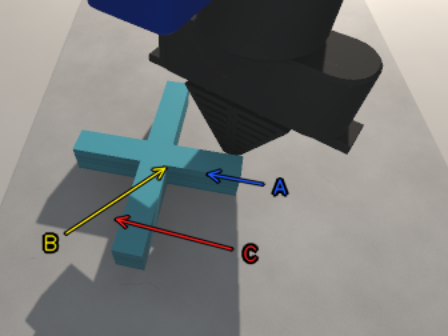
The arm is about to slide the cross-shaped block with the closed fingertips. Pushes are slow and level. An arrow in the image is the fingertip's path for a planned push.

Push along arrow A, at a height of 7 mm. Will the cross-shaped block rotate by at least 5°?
No
